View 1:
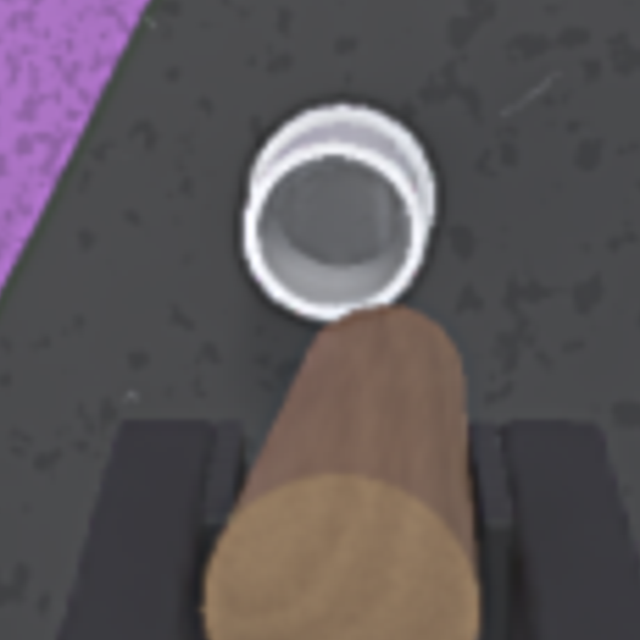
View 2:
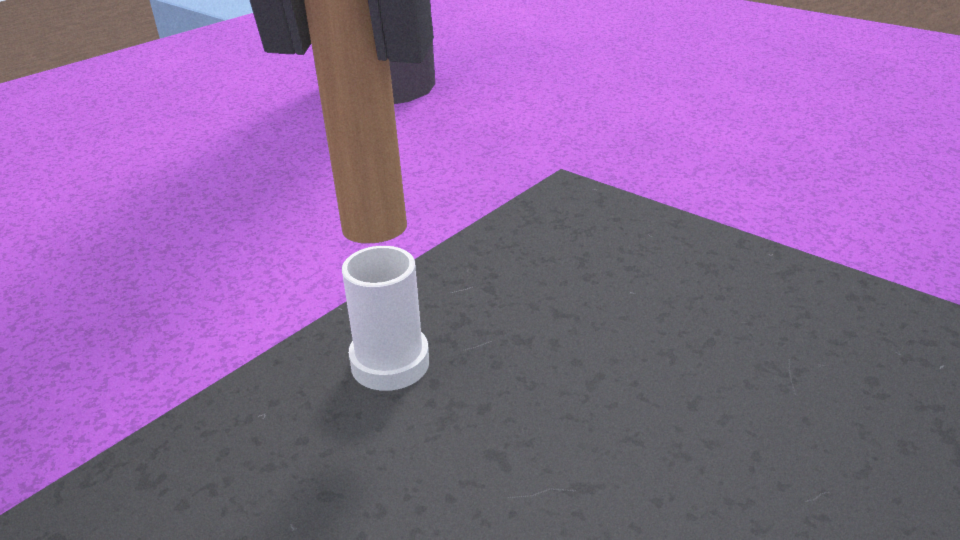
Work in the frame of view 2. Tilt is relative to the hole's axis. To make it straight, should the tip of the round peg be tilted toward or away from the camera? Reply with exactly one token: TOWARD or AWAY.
AWAY
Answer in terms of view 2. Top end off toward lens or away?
away
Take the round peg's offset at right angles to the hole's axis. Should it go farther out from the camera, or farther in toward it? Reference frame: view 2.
Farther out from the camera, 15.9 mm.
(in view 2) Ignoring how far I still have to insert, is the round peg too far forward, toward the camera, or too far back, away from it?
It's too far forward.
